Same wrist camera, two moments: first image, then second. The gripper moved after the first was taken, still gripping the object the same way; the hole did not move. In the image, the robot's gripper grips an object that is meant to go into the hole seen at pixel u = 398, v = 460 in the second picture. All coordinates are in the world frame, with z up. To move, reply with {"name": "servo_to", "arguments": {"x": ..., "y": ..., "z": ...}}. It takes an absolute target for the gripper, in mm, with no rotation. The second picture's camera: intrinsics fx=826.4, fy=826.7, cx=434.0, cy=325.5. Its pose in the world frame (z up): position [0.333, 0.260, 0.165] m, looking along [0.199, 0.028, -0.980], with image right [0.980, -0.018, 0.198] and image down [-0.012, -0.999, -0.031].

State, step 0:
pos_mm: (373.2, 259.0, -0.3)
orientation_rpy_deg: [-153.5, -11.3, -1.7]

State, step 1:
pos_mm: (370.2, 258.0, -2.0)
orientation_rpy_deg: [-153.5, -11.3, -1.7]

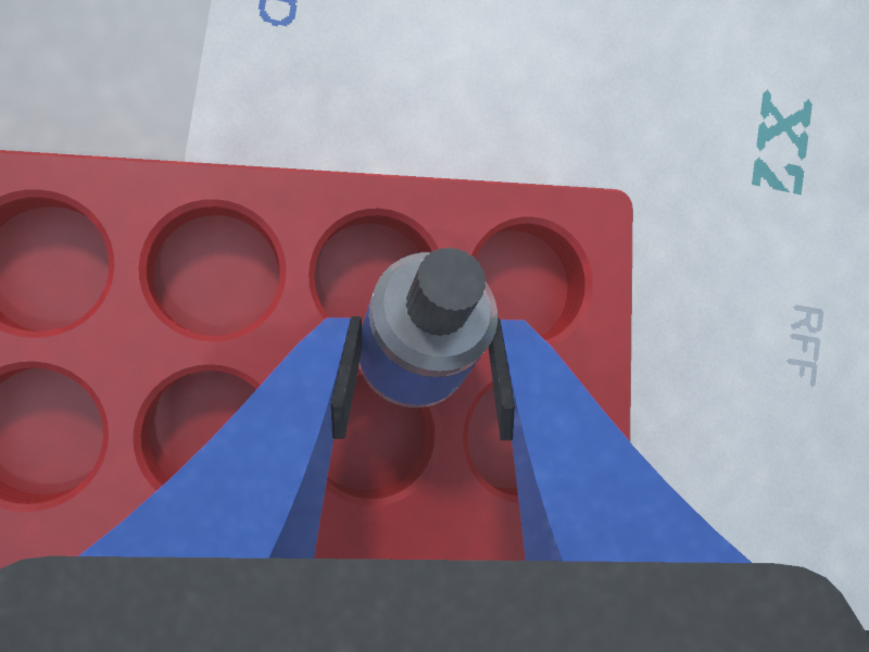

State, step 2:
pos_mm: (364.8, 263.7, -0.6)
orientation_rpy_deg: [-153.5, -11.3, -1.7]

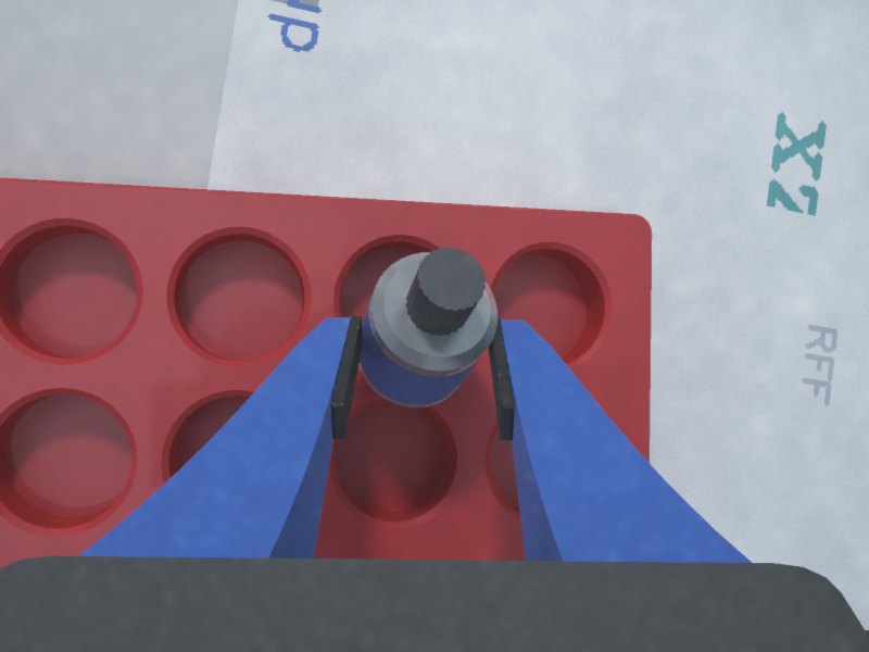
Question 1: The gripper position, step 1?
(370.2, 258.0, -2.0)
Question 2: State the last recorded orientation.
[-153.5, -11.3, -1.7]
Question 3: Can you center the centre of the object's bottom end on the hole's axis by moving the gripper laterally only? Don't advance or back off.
{"name": "servo_to", "arguments": {"x": 362.3, "y": 240.5, "z": -0.6}}
